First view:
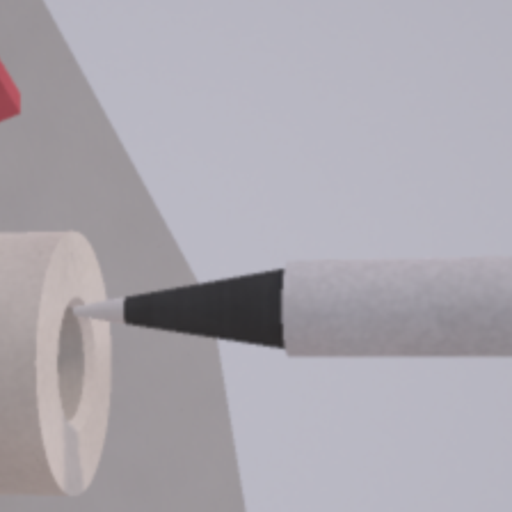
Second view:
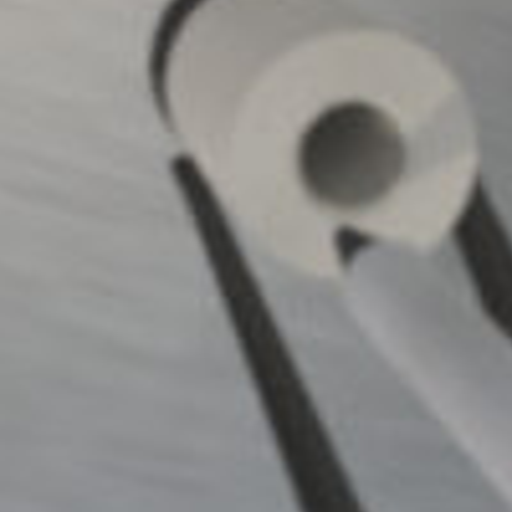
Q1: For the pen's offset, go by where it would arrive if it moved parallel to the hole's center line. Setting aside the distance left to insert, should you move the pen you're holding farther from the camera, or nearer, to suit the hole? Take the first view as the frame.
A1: Farther
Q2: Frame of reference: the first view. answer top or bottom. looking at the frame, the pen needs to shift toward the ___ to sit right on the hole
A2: bottom
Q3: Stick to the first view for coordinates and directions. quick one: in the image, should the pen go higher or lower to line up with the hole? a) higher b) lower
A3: b
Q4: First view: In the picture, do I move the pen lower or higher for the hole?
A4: Move it lower in the picture.
